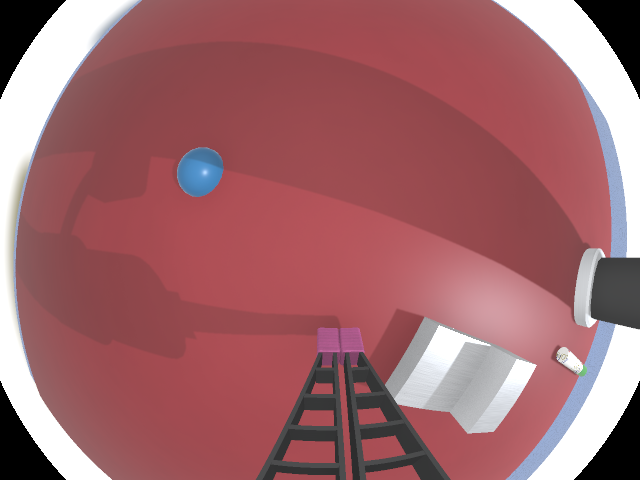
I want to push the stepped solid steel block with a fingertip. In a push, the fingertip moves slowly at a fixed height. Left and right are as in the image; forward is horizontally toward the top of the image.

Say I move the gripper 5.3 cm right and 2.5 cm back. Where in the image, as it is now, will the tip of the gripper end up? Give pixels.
(428, 365)

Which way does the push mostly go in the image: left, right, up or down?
right

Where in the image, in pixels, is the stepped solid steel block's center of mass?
(469, 379)

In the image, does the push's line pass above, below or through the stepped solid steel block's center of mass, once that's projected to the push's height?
Through it

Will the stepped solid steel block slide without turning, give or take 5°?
Yes
